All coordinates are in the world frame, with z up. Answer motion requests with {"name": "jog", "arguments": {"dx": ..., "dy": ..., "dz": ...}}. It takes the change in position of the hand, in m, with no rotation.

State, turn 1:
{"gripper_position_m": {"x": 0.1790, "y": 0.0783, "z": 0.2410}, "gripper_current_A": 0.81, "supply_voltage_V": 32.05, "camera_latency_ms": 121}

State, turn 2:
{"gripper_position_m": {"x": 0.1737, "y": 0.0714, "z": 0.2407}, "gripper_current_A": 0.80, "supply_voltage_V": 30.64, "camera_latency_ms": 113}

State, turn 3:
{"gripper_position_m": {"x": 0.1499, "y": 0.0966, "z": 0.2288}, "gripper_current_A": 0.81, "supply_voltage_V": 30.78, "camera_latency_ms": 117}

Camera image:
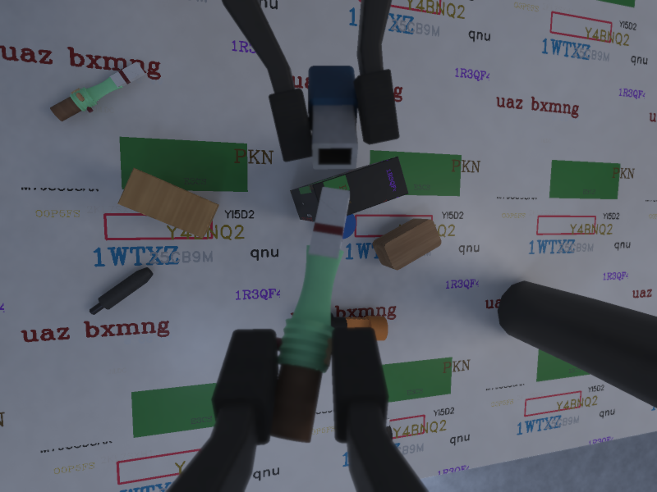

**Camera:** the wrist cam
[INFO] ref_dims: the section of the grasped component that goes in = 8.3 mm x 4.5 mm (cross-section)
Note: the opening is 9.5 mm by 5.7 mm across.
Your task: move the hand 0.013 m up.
{"name": "jog", "arguments": {"dx": 0.0000, "dy": 0.0000, "dz": 0.0130}}
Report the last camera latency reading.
117 ms
